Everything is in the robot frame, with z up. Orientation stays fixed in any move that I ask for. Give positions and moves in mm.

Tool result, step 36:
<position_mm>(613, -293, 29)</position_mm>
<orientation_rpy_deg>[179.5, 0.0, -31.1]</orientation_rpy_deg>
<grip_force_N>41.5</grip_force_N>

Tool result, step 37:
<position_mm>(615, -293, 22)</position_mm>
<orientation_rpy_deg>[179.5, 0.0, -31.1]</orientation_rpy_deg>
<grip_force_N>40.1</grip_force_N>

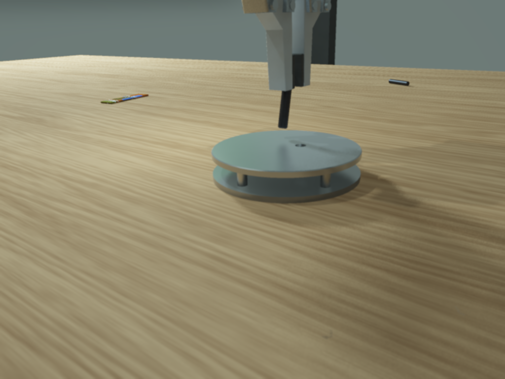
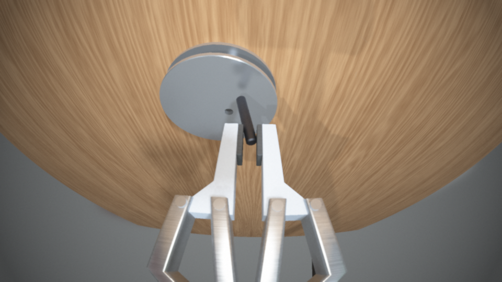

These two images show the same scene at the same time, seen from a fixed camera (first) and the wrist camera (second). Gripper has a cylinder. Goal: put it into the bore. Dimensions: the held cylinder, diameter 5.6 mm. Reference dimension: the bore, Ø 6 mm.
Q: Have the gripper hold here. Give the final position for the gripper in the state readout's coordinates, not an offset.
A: (615, -293, 22)
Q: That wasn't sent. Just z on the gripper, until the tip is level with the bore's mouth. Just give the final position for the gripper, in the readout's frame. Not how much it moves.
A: (615, -293, 17)
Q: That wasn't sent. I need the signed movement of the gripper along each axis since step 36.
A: (2, 0, -7)
